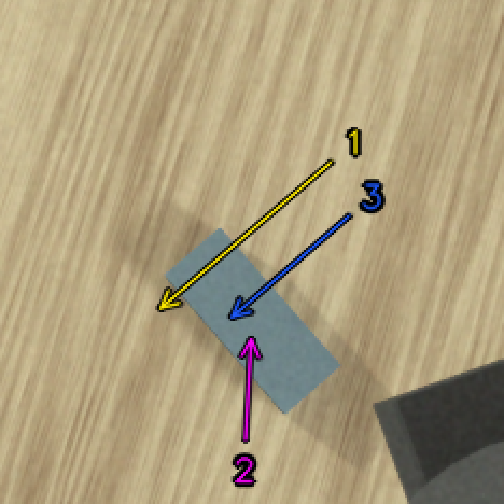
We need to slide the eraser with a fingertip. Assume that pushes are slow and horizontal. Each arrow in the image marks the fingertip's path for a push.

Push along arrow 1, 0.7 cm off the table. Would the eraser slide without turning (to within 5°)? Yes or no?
No
